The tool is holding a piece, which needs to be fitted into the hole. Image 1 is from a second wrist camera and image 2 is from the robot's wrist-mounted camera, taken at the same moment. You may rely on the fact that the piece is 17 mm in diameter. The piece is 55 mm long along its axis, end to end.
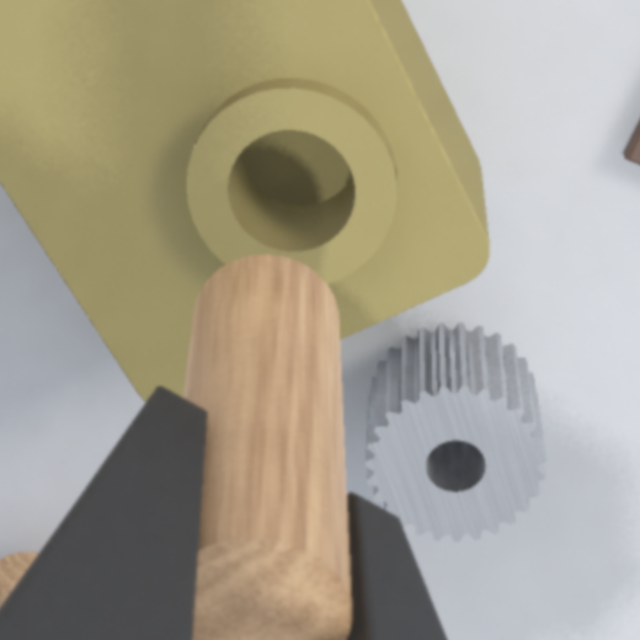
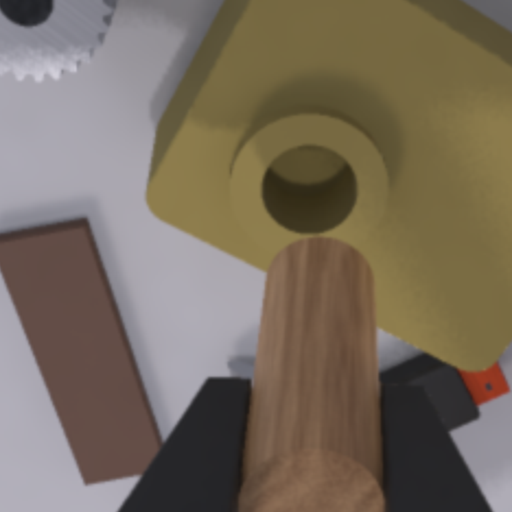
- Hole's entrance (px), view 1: (291, 192)
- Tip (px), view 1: (266, 321)
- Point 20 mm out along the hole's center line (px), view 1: (281, 249)
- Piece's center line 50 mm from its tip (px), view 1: (256, 580)
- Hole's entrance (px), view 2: (309, 190)
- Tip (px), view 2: (320, 286)
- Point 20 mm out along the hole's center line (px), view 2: (315, 238)
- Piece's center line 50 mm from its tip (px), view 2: (312, 480)
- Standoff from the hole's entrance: 39 mm
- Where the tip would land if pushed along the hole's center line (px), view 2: (308, 185)
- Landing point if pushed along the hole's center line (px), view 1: (288, 198)
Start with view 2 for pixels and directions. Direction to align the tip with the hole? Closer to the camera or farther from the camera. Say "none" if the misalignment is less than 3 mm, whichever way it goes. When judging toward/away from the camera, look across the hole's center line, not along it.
none
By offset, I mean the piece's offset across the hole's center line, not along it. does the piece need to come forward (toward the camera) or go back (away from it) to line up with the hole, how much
back, 1 mm
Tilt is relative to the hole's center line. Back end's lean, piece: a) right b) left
b
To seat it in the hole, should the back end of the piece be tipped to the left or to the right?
right
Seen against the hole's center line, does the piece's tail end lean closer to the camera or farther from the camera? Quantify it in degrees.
Closer, 1 degree
